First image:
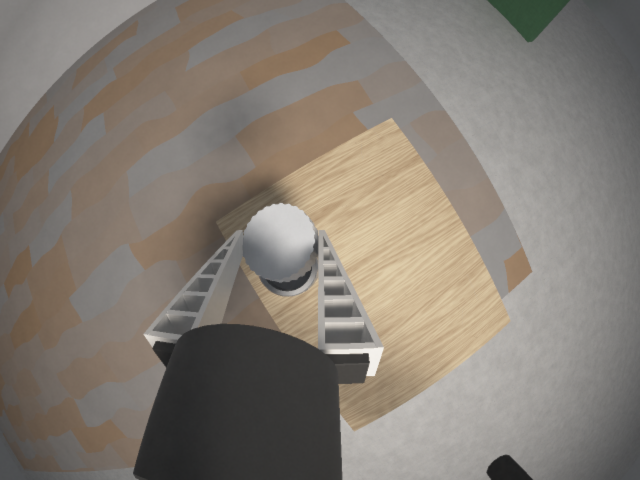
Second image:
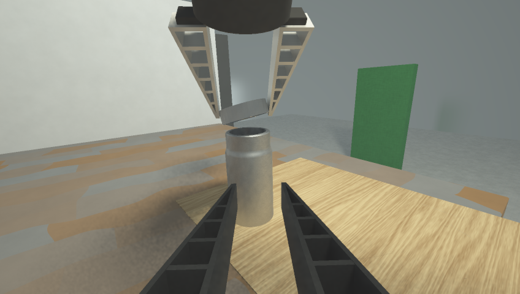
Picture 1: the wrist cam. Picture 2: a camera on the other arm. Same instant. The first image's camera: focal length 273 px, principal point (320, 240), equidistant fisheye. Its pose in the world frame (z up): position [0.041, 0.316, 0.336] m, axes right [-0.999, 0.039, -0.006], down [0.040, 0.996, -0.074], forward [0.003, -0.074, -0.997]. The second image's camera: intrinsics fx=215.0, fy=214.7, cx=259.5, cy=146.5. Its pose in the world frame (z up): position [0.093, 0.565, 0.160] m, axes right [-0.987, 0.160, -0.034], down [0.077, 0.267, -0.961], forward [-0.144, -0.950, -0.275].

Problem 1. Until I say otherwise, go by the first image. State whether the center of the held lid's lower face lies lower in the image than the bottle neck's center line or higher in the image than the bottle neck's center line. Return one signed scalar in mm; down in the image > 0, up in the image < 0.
-16.4

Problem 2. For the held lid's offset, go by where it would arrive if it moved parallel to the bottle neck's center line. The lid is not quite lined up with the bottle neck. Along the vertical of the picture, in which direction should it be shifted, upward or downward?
Downward

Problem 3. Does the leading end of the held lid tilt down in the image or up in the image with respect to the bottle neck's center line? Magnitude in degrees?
down, 10°

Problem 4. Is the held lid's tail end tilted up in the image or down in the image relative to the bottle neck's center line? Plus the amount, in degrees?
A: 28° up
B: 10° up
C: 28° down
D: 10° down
B

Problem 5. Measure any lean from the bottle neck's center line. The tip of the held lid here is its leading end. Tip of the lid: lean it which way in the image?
Left
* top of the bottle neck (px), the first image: (286, 265)
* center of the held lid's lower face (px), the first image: (284, 245)
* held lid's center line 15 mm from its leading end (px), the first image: (277, 240)
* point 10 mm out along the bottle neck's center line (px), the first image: (285, 266)
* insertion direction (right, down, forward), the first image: [0.01, 0.07, 1.00]
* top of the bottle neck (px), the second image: (247, 131)
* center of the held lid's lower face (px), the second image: (245, 118)
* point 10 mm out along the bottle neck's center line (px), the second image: (247, 122)
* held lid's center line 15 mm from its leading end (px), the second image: (242, 106)
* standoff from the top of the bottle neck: 12.2 mm
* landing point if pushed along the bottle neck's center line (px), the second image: (246, 128)
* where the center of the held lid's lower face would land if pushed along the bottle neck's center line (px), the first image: (286, 246)

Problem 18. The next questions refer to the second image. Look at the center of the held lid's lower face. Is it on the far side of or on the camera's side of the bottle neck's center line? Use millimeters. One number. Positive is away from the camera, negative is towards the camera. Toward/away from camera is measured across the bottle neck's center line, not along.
+16.3
